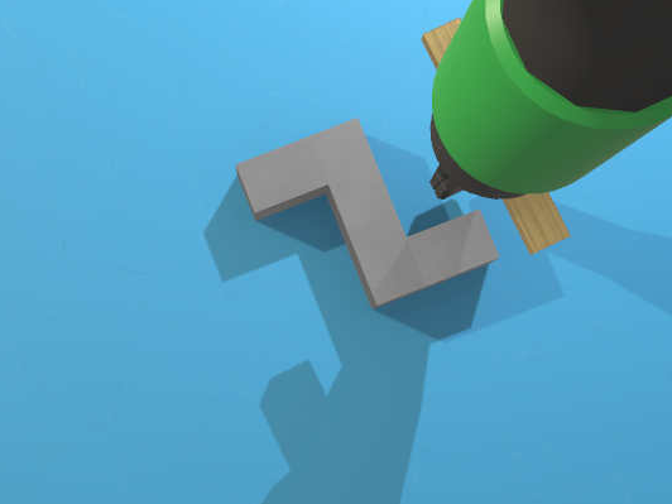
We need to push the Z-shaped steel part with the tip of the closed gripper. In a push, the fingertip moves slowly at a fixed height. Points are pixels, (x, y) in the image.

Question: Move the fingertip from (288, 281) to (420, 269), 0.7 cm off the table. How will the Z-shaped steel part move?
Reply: It slides, and turns counterclockwise by about 35° (seen from above).
